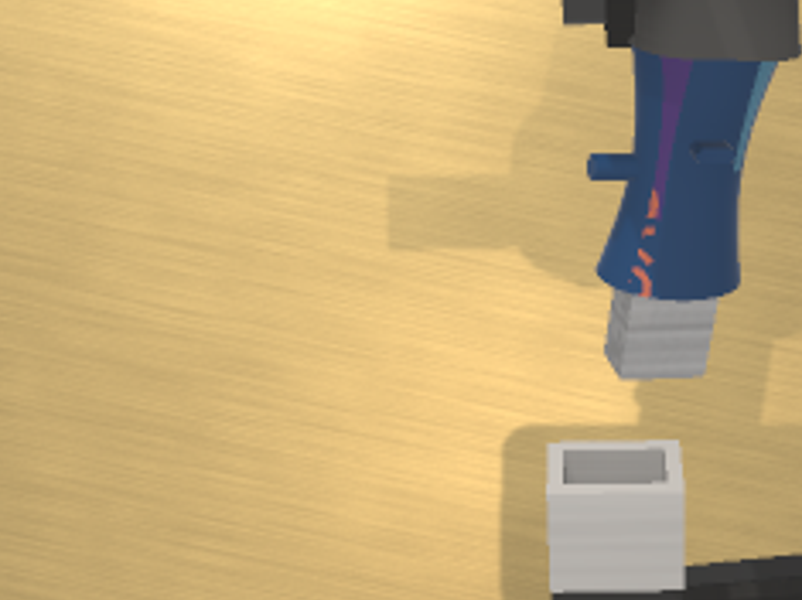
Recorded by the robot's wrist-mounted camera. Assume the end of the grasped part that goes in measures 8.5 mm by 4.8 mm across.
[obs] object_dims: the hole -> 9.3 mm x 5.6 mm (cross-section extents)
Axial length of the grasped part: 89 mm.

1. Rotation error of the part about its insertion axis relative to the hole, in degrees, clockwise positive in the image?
-17

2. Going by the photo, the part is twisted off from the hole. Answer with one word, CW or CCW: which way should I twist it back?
CW

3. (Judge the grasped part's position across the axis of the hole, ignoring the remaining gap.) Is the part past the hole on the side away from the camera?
Yes

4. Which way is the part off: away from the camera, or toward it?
away

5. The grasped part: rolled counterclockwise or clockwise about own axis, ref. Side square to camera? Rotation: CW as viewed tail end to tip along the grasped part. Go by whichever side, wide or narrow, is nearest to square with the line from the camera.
Counterclockwise

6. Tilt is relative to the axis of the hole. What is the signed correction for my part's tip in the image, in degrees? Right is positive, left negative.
8°

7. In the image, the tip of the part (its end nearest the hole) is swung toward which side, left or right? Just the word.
left

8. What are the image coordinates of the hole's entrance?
(614, 466)

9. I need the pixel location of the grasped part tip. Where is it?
(653, 366)

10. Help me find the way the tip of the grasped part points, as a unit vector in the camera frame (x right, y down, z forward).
[-0.12, 0.89, 0.44]

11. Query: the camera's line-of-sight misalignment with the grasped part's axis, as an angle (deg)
62°

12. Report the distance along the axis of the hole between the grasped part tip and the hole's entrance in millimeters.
4.3 mm

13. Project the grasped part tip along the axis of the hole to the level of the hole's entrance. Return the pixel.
(653, 405)

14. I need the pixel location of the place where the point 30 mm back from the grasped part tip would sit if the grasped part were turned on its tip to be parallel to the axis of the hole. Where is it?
(653, 66)
